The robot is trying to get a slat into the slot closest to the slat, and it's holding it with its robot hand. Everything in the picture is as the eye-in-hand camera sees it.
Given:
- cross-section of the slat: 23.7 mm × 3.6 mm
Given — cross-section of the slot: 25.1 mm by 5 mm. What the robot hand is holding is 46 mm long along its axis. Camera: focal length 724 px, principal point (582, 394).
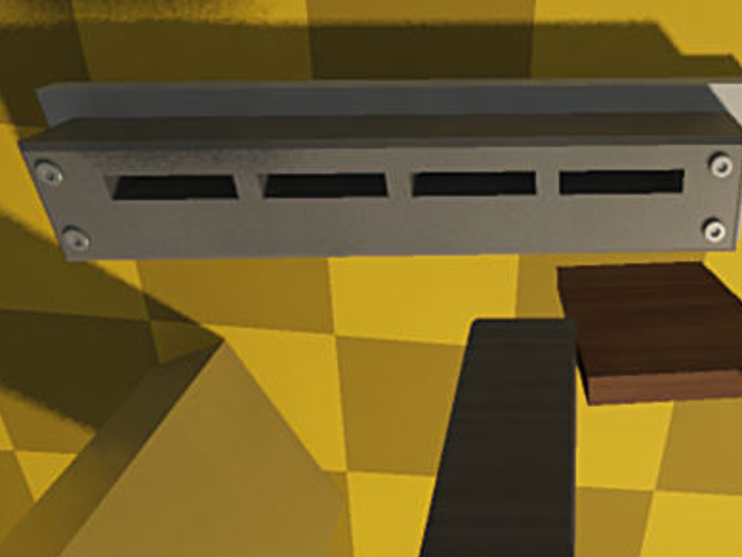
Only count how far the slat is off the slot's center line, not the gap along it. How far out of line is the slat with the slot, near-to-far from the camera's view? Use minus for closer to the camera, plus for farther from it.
+4 mm

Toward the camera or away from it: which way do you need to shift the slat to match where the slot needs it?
Toward

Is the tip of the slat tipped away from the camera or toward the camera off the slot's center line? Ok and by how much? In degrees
Away, 8°

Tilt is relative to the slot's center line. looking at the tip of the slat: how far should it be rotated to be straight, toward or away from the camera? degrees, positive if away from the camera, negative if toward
-8°

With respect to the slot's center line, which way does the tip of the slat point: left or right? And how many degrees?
Left, 6°
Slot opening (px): (621, 182)
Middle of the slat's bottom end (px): (629, 274)
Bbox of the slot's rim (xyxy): [558, 169, 684, 195]
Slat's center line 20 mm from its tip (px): (652, 311)
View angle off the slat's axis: 18°
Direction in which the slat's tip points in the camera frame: [-0.10, -0.41, 0.91]
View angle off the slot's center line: 18°
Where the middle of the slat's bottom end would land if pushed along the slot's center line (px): (613, 201)
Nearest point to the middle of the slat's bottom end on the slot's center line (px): (639, 250)
